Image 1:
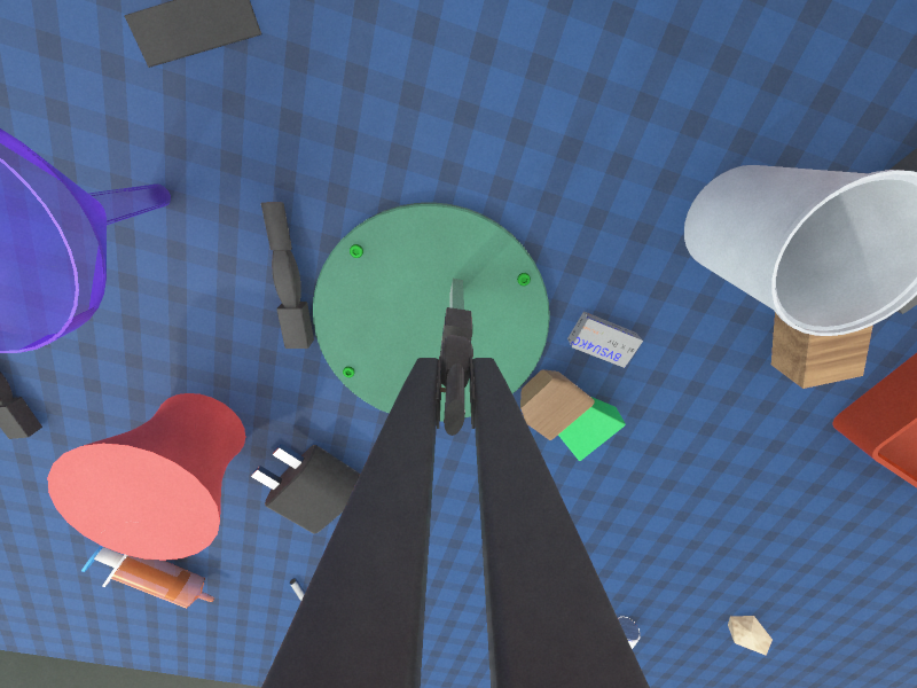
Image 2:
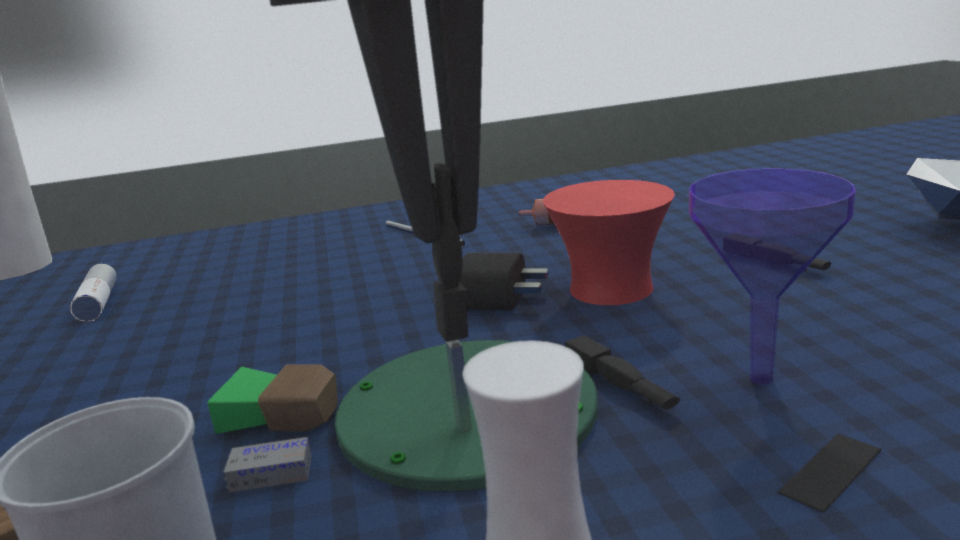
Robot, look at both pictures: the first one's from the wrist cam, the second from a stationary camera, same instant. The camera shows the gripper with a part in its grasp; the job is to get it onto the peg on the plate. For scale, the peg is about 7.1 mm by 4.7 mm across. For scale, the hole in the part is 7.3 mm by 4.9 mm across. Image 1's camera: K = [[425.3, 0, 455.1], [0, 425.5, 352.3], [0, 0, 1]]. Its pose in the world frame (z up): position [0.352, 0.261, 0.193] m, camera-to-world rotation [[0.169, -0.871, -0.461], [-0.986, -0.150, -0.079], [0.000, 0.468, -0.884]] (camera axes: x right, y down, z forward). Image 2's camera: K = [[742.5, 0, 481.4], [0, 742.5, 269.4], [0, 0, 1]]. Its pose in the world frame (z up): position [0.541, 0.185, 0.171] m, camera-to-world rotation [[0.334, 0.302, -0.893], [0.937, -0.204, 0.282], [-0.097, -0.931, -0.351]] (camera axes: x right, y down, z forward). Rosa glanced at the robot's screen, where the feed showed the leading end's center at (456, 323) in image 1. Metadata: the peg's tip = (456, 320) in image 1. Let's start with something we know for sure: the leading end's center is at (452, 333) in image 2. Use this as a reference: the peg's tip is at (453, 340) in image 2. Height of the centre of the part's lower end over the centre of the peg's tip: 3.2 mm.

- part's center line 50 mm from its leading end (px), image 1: (455, 384)
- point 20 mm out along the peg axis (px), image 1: (456, 344)
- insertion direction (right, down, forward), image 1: [0.00, -0.47, 0.88]
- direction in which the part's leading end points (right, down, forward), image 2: [0.04, 0.90, 0.42]
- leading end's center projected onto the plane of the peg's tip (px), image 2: (453, 340)
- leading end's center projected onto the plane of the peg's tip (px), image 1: (456, 320)
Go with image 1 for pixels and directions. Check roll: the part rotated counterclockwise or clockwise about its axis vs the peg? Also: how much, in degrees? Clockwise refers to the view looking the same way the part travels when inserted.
counterclockwise, 1 degree
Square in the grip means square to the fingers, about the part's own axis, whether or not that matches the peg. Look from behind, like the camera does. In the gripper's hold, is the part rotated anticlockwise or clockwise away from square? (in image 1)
It's rotated clockwise by 9 degrees.
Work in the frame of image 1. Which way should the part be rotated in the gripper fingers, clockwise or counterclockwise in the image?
Counterclockwise
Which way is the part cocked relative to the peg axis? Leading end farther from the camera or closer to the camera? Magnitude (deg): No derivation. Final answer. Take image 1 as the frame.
farther, 6 degrees
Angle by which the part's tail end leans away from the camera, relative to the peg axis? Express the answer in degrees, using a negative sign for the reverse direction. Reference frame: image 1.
-6
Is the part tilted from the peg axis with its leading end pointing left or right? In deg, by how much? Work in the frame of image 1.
right, 1 degree
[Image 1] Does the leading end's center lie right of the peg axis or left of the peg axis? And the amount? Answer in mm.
0 mm
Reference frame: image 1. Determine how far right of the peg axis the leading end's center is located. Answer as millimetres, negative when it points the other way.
0
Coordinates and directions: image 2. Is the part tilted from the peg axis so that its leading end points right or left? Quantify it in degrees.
left, 3 degrees
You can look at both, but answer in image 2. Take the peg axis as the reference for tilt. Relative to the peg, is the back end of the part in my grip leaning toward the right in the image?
Yes
